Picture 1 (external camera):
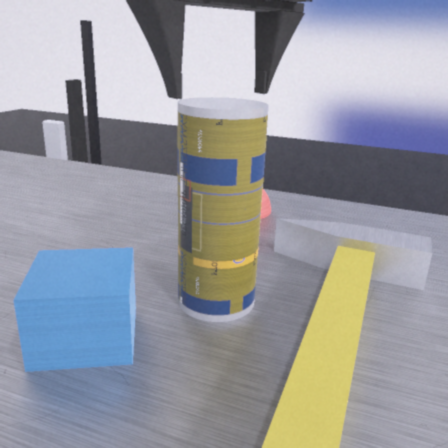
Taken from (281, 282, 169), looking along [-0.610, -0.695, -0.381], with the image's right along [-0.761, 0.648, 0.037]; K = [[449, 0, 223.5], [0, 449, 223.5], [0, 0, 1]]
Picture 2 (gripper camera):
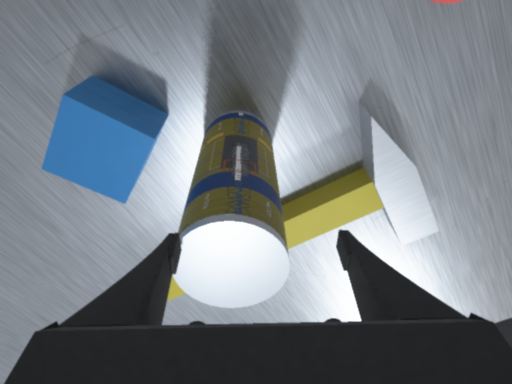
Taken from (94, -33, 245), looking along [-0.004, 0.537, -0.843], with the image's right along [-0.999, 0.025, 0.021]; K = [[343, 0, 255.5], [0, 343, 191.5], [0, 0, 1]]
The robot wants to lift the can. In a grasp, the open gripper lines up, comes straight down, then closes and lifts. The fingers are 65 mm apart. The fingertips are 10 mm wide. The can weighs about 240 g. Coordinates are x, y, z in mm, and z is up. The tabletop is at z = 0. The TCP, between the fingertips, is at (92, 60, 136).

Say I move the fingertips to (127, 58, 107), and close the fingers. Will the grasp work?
No

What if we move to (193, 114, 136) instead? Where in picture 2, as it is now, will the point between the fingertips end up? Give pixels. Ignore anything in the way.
(59, 329)
